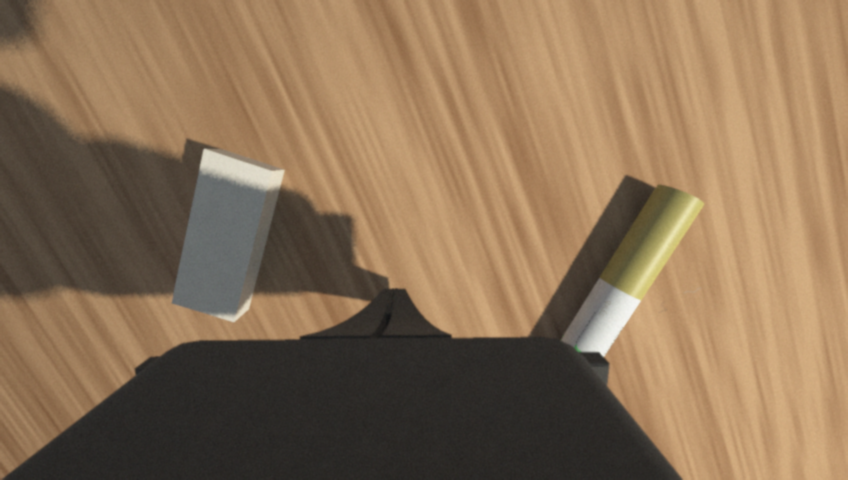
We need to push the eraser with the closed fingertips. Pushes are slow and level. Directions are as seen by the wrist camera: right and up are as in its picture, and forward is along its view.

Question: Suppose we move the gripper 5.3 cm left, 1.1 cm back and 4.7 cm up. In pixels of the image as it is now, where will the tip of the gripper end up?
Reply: (244, 171)

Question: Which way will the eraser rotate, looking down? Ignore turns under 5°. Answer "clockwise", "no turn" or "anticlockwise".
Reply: anticlockwise
